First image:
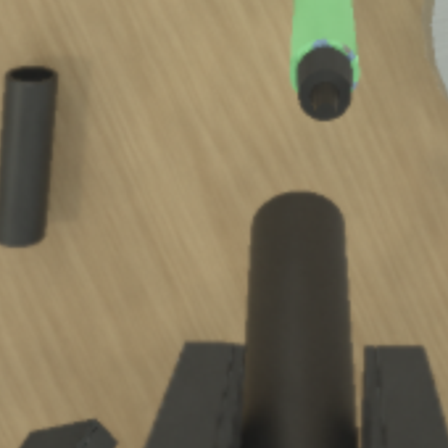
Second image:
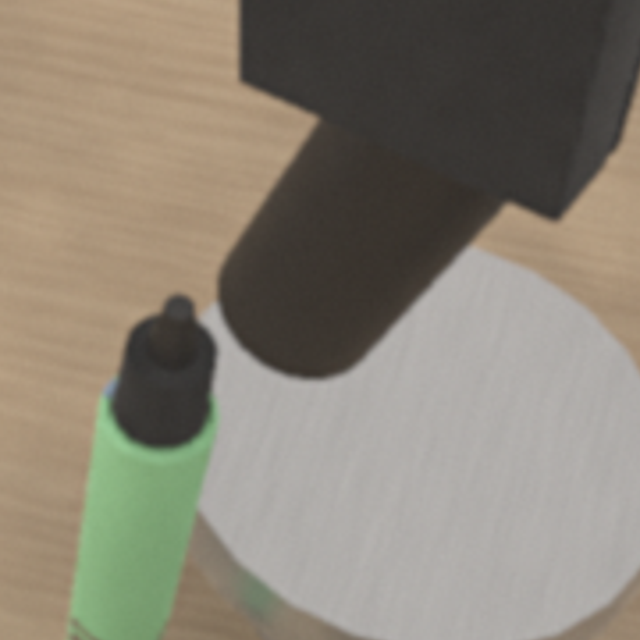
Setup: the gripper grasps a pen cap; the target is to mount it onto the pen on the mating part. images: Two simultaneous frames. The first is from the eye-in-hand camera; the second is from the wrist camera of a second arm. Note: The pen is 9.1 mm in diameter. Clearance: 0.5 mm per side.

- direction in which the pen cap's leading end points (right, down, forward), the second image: [-0.22, 0.38, 0.90]
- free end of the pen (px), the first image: (325, 111)
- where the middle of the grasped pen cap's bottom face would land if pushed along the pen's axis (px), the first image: (299, 183)
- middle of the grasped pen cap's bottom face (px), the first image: (298, 227)
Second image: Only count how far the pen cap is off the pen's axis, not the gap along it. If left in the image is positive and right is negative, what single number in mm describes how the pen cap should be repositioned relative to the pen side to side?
+9 mm
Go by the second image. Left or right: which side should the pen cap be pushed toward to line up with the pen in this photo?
left
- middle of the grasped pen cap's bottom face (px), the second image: (296, 305)
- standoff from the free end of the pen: 13 mm
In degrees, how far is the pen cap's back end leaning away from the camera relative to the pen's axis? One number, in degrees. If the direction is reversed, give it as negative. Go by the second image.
-4.1
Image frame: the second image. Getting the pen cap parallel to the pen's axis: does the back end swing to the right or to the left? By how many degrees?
left, 13.0 degrees
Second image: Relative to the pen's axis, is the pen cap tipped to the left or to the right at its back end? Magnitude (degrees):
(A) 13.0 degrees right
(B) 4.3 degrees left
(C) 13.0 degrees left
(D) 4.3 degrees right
A
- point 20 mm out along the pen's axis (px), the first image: (327, 173)
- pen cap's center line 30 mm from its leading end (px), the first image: (299, 419)
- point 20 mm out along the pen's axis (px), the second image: (213, 140)
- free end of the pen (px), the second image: (180, 306)
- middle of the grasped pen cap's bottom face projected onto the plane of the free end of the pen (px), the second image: (267, 402)
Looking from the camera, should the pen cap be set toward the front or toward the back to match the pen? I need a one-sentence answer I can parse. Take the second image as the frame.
It should be set toward the back.
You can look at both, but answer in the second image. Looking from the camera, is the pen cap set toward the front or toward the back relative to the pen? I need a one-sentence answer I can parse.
It is set toward the front.
